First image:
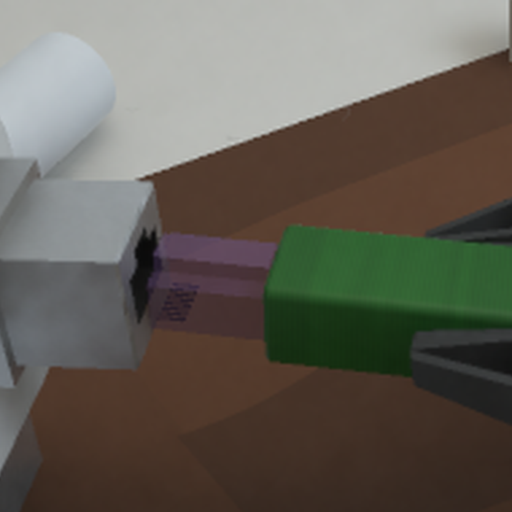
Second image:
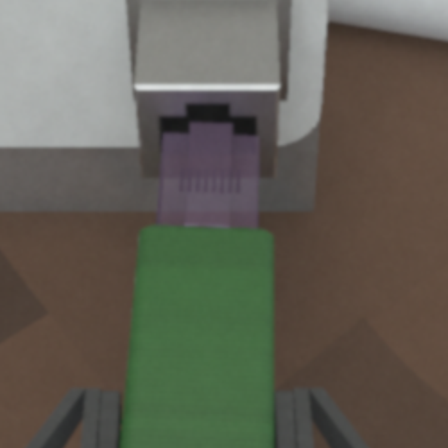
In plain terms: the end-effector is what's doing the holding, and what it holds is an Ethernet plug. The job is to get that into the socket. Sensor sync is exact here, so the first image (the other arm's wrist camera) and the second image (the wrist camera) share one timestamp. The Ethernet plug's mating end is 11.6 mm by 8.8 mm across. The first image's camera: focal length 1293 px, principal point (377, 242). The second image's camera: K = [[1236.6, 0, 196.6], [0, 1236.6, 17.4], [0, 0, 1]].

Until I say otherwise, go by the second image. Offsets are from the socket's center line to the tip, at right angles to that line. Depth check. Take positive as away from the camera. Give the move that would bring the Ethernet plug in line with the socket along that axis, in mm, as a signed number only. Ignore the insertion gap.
-1.0
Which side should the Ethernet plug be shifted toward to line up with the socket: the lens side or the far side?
the lens side
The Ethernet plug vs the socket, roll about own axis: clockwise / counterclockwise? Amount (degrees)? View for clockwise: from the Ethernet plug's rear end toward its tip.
clockwise, 1°
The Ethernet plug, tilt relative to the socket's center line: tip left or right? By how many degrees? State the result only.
right, 1°
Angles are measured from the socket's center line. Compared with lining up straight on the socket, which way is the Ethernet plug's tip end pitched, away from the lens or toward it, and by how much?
Toward the lens, 4°
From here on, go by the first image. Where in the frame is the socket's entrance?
(146, 274)
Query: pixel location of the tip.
(160, 279)
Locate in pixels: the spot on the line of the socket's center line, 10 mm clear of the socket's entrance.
(224, 276)
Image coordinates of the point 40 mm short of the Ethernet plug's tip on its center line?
(473, 312)
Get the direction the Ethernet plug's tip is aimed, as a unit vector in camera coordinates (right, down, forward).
[-0.99, -0.10, 0.10]
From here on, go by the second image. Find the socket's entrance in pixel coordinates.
(207, 135)
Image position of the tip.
(210, 150)
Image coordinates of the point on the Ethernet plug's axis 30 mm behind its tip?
(201, 374)
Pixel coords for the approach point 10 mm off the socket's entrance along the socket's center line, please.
(206, 198)
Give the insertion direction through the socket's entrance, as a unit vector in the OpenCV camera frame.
[0.02, -0.67, 0.74]
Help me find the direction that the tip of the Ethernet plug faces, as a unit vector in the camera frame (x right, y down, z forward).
[0.04, -0.72, 0.69]
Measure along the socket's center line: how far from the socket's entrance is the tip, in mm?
1.5 mm
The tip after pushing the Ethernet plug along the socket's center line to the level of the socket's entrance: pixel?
(211, 141)
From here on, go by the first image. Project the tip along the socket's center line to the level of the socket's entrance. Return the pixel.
(148, 279)
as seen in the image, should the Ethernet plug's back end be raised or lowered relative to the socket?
it should be raised.
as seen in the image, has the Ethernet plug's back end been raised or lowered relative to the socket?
it's been lowered.
